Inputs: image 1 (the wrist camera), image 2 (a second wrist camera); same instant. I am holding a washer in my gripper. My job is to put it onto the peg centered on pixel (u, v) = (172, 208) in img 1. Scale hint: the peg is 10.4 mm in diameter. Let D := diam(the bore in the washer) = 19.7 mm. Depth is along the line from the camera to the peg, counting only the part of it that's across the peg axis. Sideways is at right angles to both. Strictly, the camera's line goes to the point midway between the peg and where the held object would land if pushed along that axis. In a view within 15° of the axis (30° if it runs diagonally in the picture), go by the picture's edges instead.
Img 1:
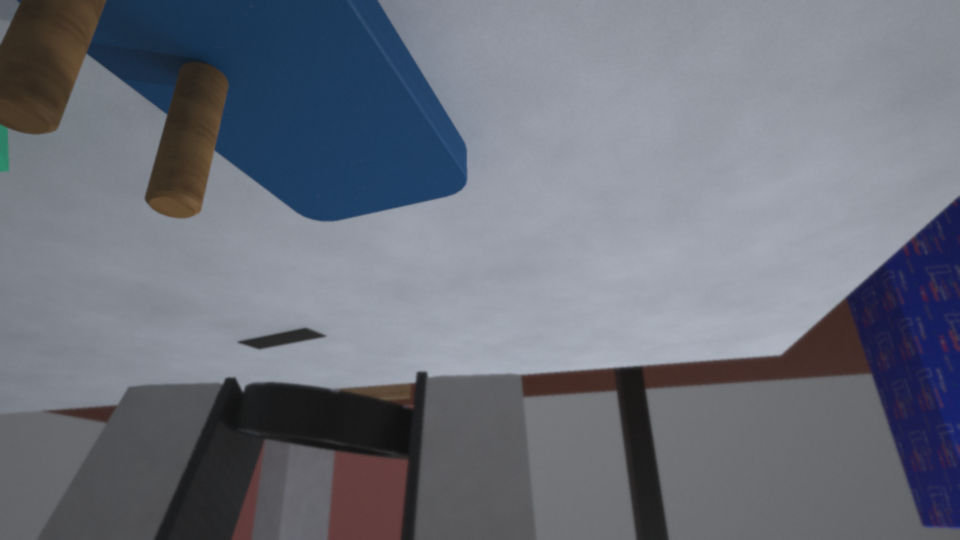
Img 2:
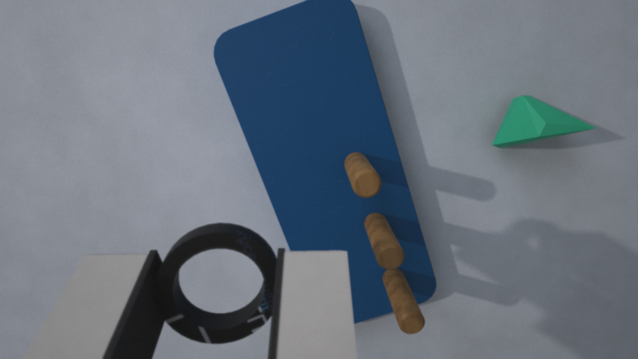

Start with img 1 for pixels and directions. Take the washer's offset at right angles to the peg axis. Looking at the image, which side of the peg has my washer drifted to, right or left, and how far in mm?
Right, 32 mm
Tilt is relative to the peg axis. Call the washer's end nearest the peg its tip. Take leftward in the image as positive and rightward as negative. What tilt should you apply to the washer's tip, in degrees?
8°
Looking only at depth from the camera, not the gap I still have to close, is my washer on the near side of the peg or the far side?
It's on the near side.
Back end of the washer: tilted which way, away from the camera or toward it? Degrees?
Away from the camera, 5°
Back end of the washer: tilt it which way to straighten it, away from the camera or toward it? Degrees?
Toward the camera, 5°
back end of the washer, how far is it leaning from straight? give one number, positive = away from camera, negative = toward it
+5°
